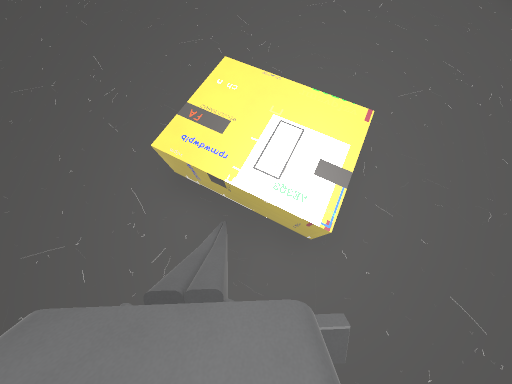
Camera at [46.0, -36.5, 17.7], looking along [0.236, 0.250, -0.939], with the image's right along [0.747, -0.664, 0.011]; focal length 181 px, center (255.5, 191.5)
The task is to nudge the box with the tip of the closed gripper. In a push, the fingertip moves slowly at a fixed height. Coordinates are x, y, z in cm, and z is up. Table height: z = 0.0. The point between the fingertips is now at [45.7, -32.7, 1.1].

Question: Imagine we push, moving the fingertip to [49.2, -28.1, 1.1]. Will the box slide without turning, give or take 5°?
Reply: No.

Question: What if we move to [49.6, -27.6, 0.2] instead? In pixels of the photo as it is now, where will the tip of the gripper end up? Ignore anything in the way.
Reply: [224, 169]

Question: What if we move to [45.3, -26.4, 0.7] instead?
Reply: [182, 184]

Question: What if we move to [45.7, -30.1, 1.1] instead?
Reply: [206, 206]
